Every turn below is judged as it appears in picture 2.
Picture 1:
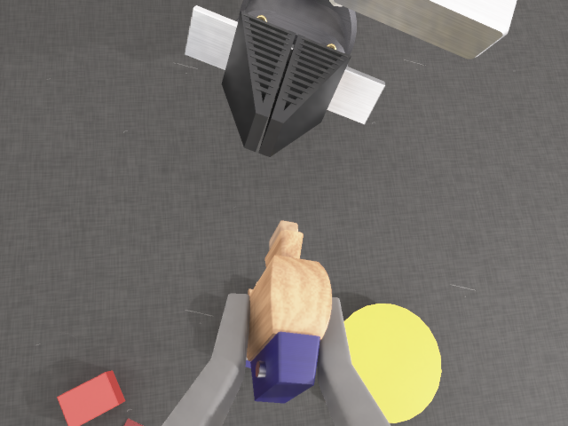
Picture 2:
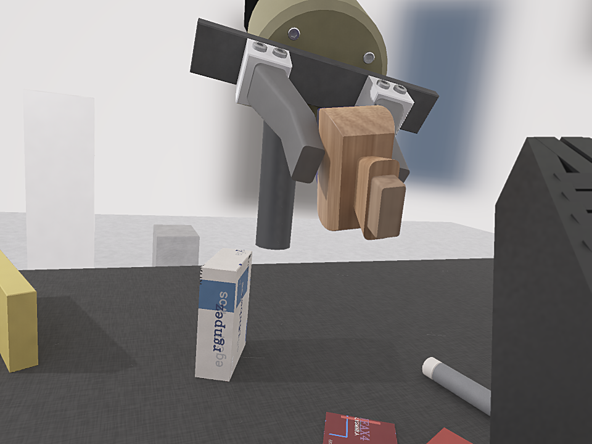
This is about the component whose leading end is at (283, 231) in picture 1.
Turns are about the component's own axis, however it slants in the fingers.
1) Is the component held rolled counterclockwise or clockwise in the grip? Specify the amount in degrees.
counterclockwise, 17°
